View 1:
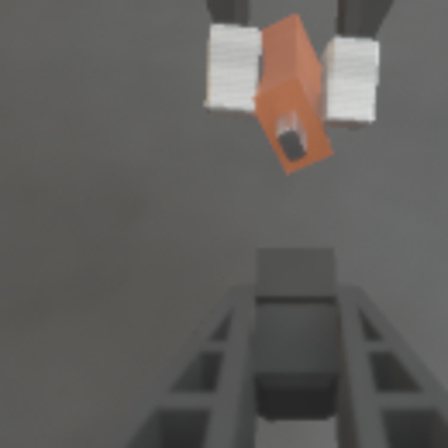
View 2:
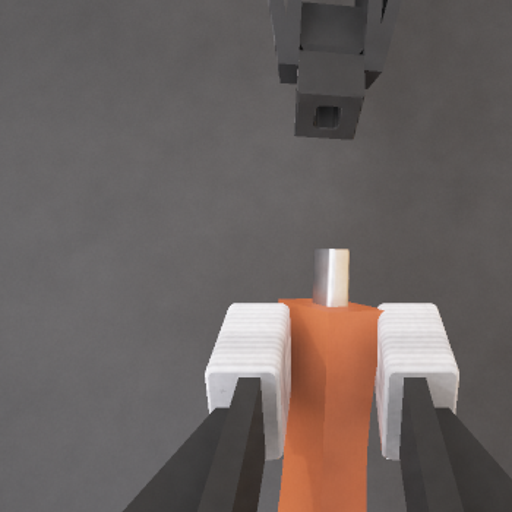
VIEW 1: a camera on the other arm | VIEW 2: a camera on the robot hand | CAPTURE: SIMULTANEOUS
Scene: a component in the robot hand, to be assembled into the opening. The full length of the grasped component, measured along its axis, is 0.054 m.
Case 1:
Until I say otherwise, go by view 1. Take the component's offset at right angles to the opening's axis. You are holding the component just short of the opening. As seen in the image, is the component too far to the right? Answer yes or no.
No
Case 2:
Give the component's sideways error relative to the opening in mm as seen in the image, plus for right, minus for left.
-1 mm
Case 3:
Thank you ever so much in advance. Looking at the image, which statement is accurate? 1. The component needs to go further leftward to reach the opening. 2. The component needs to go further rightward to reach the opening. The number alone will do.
2
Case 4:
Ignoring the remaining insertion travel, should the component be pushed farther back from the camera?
Yes.
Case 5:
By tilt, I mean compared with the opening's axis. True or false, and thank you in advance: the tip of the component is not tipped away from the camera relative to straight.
True
